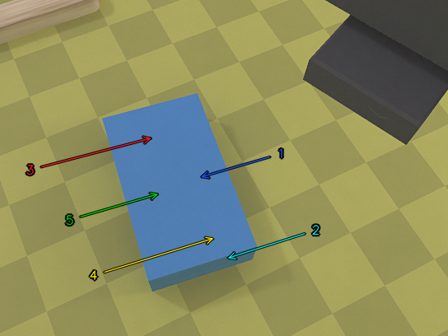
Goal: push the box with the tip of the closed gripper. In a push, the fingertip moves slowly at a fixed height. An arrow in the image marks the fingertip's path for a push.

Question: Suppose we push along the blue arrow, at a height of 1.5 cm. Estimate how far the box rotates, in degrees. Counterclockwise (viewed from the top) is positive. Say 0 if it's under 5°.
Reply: 0
